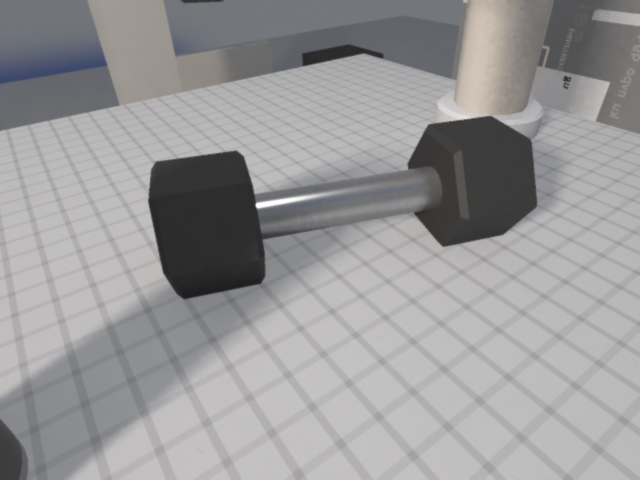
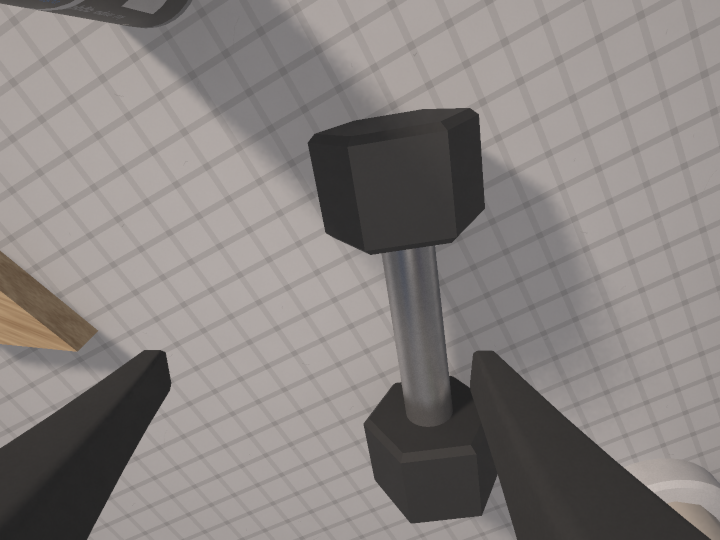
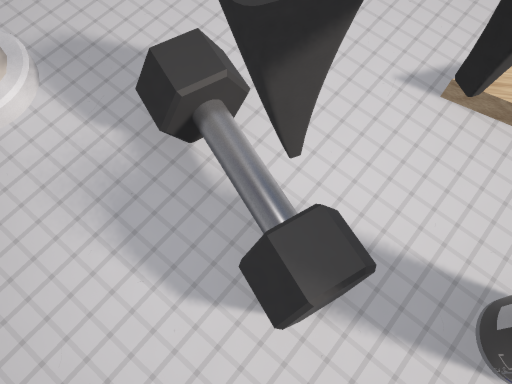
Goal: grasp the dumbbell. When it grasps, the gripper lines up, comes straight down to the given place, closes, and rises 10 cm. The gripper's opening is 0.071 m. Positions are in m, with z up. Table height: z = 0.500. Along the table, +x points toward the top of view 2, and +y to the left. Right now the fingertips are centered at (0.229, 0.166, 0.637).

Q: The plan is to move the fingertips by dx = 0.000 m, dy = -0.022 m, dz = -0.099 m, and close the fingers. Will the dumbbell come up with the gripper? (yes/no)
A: no

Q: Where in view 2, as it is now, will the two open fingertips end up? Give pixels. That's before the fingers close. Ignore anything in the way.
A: (306, 234) and (474, 234)

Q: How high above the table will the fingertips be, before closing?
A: 0.038 m

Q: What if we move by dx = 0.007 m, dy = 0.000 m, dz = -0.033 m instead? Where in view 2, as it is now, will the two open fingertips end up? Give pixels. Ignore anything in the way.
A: (206, 285) and (450, 285)

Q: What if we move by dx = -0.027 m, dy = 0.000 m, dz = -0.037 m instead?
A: (222, 372) and (440, 373)

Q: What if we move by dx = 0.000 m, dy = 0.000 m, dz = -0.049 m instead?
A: (223, 284) and (440, 284)

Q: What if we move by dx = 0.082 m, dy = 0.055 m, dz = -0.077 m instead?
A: (44, 8) and (268, 8)
